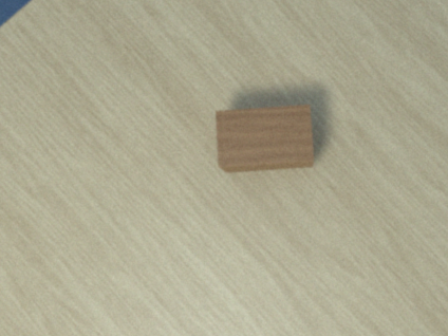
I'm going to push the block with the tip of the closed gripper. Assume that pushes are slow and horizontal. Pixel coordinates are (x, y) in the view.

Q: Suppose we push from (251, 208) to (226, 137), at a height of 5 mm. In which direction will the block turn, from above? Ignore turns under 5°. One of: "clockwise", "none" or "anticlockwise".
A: clockwise
